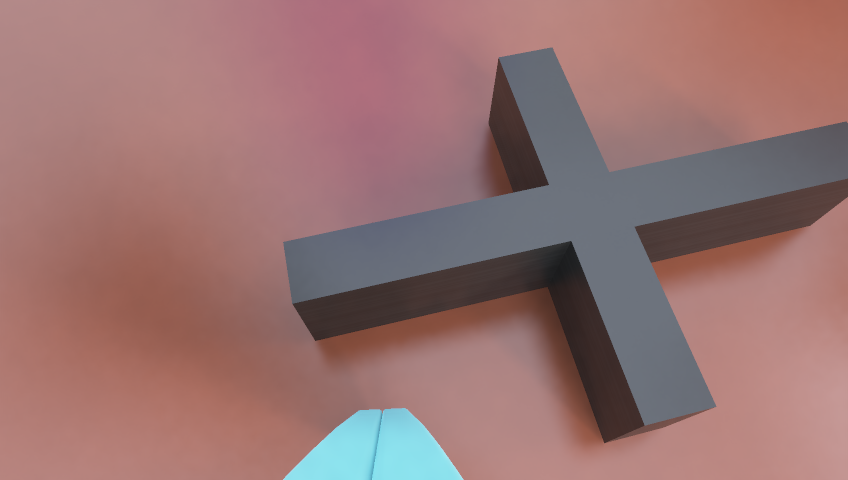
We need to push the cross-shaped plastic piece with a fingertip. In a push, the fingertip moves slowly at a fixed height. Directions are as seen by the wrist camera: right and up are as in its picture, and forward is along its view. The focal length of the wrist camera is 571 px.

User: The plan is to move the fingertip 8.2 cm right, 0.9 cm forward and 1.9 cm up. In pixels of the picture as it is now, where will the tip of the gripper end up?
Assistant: (689, 351)

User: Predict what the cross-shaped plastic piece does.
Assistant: It slides, and turns counterclockwise by about 30° (seen from above).
